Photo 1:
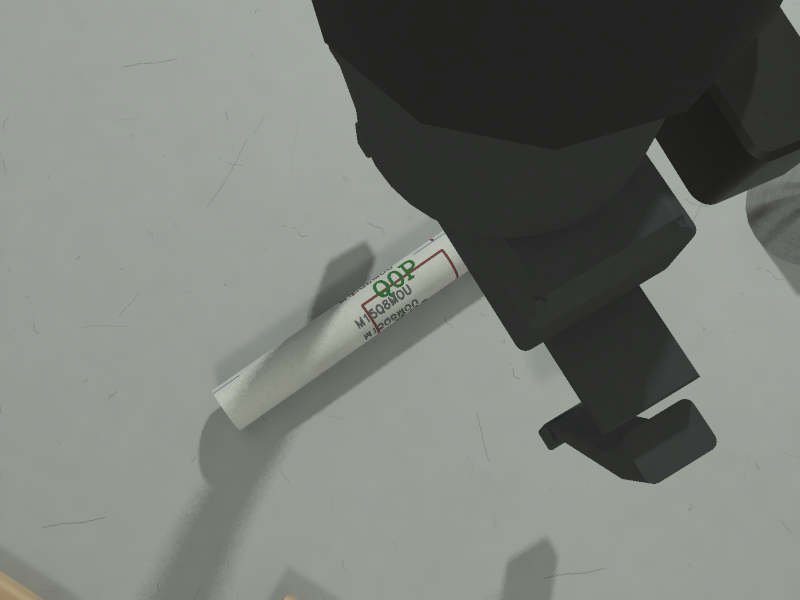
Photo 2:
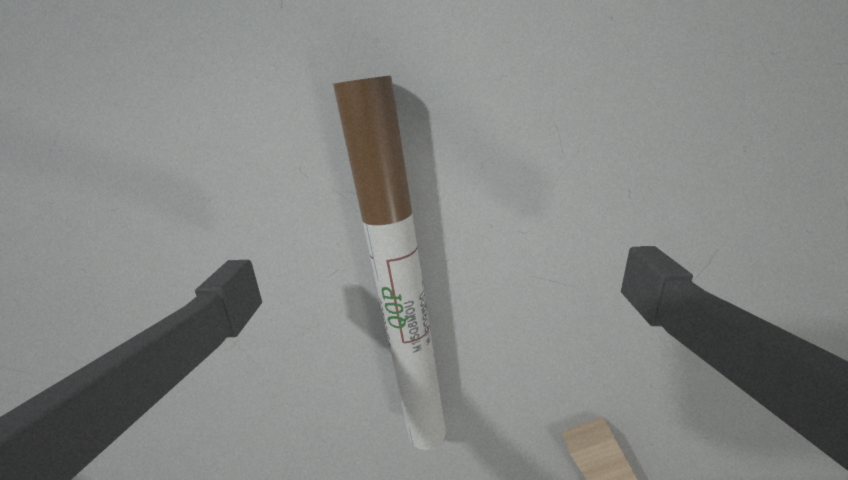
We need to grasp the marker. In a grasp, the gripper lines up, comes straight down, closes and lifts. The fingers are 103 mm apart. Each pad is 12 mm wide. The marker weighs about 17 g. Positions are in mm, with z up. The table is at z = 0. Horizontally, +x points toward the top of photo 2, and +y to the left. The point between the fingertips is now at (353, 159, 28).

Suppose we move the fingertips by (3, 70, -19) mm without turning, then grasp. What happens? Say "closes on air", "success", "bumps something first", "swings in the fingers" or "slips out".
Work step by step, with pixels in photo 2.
Open fingertips: (73, 242) and (379, 231)
Their height above the table: 8 mm
Way in: a finger hits the marker at (384, 224).
Answer: bumps something first

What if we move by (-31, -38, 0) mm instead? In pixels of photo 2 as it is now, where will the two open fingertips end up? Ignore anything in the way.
(395, 366) and (726, 359)

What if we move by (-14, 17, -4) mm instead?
(218, 313) and (550, 304)

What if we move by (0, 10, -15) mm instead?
(248, 257) and (569, 246)
